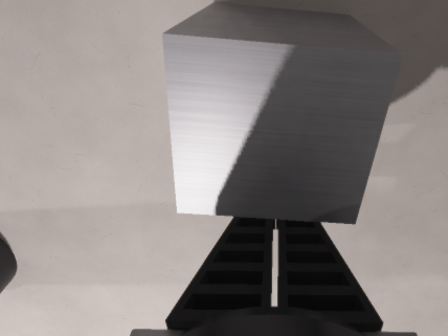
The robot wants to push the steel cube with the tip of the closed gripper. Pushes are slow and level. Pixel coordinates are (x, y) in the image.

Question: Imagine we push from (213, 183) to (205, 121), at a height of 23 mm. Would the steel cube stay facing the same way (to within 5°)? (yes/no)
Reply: no

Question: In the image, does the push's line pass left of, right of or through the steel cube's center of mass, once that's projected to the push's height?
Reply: Left of it

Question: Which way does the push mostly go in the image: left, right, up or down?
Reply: up
